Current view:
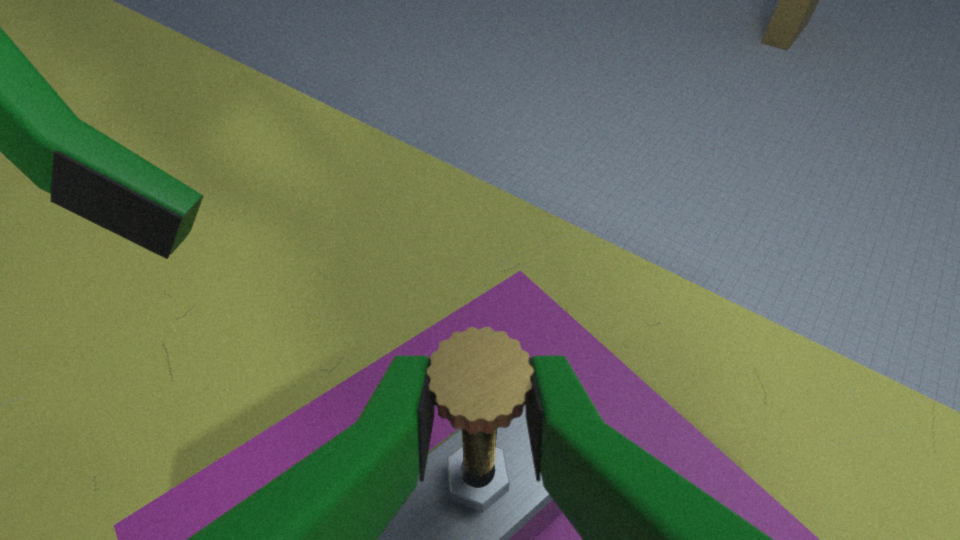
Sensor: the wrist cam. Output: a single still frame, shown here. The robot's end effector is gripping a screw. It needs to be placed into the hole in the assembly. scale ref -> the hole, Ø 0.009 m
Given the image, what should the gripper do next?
It's lined up and straight, so slide it straight in.

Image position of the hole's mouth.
[477, 469]

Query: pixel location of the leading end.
[478, 460]

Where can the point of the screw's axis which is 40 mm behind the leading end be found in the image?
[480, 382]

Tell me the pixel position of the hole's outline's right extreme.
[495, 469]

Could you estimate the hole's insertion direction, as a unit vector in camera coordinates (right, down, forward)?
[0.00, 0.65, 0.76]

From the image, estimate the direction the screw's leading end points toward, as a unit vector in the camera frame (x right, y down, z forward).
[-0.01, 0.65, 0.76]

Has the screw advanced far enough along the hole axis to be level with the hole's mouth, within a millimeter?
No

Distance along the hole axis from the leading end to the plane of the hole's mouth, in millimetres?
7 mm

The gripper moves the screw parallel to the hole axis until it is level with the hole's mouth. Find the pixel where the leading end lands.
[478, 469]
